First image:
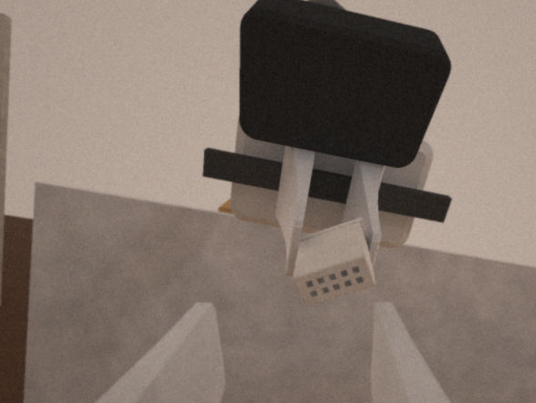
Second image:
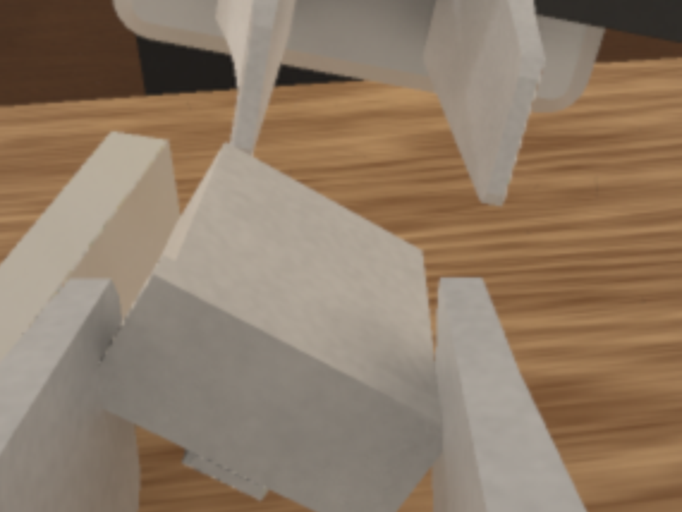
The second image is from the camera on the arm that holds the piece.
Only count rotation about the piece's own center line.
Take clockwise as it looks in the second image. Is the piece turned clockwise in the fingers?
yes
